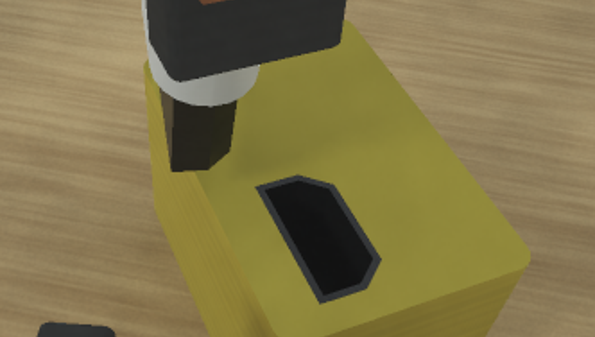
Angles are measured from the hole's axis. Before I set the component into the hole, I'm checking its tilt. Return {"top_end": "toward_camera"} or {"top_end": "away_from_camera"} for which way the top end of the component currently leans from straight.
{"top_end": "toward_camera"}
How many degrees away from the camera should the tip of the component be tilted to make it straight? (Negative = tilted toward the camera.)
-7°
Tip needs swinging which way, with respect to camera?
Toward the camera.
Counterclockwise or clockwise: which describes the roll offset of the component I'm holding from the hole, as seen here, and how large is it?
Clockwise, 12°.
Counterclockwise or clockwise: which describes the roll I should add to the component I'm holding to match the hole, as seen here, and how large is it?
Counterclockwise, 12°.
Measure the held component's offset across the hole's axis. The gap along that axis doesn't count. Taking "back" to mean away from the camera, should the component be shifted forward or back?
forward
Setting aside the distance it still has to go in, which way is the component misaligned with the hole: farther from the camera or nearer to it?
Farther
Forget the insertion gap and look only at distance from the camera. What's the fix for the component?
Move it toward the camera.
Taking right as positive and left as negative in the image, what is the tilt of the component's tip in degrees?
-4°
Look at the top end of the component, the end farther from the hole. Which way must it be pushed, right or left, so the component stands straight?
Left
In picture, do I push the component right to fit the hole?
Yes
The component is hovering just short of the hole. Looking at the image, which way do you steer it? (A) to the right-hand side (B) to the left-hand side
A
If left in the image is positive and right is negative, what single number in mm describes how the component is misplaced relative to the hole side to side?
+21.8 mm
